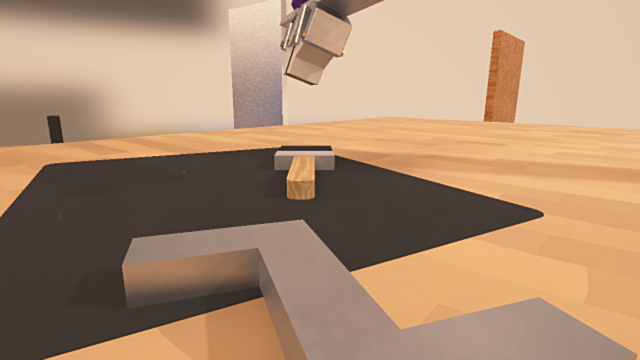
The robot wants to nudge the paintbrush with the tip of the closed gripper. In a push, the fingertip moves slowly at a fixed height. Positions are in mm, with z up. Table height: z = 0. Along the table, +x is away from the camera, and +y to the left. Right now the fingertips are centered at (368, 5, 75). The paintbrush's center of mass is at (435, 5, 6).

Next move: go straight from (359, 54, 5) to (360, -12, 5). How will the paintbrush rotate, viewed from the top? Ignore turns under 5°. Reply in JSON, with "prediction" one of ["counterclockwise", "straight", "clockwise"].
{"prediction": "counterclockwise"}
